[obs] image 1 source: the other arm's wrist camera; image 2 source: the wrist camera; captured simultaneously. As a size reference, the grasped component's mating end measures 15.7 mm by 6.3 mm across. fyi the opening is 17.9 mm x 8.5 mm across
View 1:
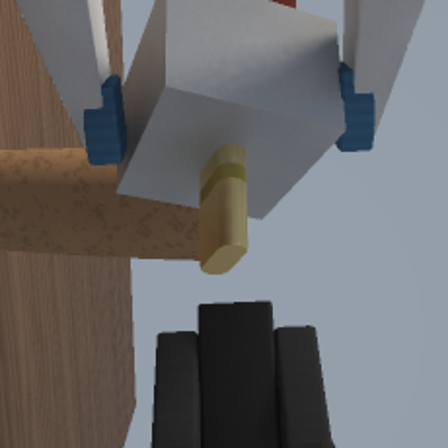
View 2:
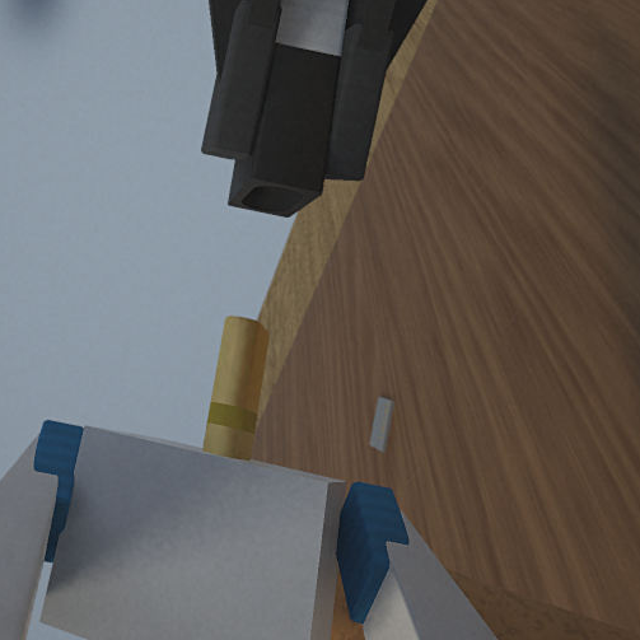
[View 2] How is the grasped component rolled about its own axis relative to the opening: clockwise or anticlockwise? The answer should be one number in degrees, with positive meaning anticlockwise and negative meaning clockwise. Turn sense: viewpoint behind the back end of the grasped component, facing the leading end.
+24
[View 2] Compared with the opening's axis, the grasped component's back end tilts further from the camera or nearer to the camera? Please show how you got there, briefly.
Leading end at (248, 325)
30 mm back along its center line: (219, 502)
If it were straight, that would be at (220, 500)
The difference has a component of 2.8 px nearer to the camera
At about 1.06 px/mm, that's 2.8 / 1.06 = 2.6 mm
Its back end leans asin(2.6 / 30) = 5° that way, so its leading end points further from the camera
Answer: Nearer
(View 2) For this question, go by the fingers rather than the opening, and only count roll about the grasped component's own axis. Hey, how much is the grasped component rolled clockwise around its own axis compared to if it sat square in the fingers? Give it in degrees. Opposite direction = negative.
-24
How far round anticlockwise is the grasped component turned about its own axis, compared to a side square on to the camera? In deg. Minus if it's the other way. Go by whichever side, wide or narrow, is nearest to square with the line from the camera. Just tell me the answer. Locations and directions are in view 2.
+13
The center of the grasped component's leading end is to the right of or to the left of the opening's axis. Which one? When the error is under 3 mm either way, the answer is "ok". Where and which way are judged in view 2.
ok
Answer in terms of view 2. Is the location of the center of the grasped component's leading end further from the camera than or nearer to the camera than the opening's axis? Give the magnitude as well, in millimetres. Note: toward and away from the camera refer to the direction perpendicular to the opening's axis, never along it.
Further, 12.4 mm
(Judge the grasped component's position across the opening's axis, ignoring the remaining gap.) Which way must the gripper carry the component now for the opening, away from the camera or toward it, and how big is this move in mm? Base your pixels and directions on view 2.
Toward the camera, 12.4 mm.
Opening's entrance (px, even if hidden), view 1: (235, 329)
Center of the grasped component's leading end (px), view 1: (223, 260)
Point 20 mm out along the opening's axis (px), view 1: (231, 230)
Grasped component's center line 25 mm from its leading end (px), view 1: (221, 154)
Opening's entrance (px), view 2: (271, 199)
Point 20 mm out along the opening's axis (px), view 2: (252, 316)
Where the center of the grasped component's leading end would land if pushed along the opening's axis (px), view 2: (265, 215)
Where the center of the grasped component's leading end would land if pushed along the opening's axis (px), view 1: (227, 355)
